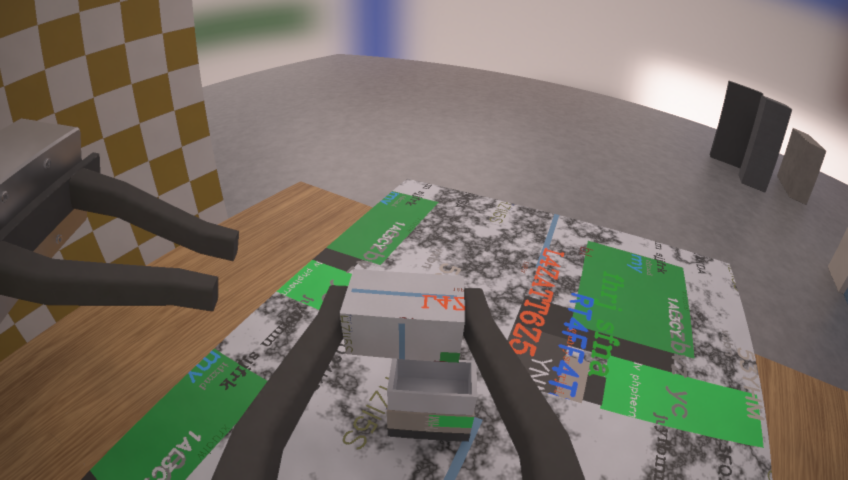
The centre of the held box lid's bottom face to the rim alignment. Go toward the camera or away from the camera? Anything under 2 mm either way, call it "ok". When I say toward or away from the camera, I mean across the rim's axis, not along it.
toward
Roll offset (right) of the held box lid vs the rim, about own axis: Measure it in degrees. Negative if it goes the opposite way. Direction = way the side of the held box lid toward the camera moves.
0
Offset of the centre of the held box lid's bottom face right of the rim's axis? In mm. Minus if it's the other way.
-13.2
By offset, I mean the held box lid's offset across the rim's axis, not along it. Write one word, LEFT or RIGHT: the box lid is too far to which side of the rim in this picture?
LEFT
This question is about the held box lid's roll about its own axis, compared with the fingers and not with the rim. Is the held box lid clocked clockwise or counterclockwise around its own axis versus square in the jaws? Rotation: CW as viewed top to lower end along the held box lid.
clockwise
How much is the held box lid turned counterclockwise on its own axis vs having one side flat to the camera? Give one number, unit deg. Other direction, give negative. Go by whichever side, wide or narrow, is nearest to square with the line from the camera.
-6
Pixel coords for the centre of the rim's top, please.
[433, 375]
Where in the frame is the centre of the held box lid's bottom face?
[405, 335]
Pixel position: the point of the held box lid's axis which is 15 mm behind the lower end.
[405, 310]
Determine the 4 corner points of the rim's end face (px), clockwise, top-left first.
[392, 355], [476, 360], [477, 396], [386, 391]
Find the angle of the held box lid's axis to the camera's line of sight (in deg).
43
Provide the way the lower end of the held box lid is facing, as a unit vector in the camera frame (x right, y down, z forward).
[-0.02, 0.83, 0.56]
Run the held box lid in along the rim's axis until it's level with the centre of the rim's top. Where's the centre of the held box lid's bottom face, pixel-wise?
[405, 370]
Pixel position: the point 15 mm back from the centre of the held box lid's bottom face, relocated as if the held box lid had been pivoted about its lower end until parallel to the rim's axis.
[404, 310]
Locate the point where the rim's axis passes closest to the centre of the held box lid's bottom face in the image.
[436, 341]
